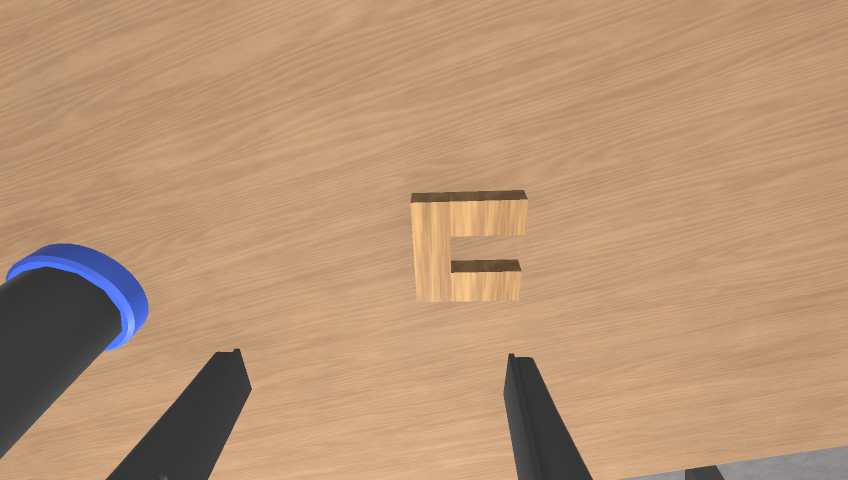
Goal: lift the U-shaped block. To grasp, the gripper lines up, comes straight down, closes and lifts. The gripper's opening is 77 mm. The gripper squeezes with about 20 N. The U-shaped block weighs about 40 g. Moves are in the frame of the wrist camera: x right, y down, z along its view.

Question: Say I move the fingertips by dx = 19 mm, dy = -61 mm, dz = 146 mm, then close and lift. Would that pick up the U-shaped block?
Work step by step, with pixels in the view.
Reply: Open fingertips: (371, 205) and (489, 206)
Their height above the table: 6 mm
Way in: a finger hits the U-shaped block at (493, 200).
Answer: No

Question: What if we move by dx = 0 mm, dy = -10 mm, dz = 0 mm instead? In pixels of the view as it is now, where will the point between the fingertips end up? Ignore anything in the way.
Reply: (375, 337)

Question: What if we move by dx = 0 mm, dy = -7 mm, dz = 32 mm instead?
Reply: (385, 325)
